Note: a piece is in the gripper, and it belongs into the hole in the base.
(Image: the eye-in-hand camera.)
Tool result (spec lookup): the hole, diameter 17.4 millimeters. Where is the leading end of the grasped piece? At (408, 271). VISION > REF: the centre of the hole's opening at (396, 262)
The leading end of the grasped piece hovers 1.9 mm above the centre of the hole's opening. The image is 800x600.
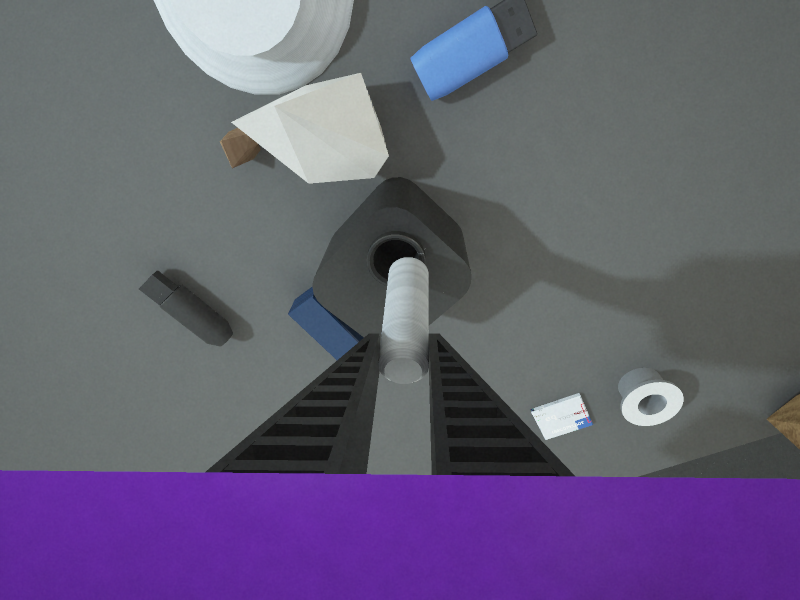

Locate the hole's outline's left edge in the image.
(373, 260)
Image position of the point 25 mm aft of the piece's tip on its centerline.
(406, 313)
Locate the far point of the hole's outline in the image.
(394, 282)
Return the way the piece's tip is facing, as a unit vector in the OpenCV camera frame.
[0.04, -0.61, 0.79]
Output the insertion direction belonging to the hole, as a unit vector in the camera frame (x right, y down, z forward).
[0.03, -0.51, 0.86]
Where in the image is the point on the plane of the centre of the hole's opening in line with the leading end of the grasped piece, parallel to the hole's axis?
(408, 268)
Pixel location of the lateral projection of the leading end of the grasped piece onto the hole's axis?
(395, 264)
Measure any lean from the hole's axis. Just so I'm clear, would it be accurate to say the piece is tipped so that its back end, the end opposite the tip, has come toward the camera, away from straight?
No
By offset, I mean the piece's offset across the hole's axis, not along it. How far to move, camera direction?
2.2 mm toward the camera.
